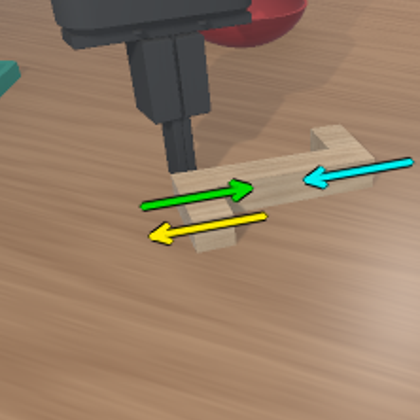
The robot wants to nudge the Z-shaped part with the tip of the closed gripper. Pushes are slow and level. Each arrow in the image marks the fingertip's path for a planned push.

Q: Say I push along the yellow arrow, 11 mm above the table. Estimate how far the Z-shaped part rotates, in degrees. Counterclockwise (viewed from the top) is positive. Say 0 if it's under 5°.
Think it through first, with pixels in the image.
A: The push goes from [263, 216] to [153, 236].
In the image, it goes mostly left.
The center of mass is at [277, 180].
The push's line passes below the center of mass.
Pushing left, below the center of mass, turns it clockwise.
Answer: -16
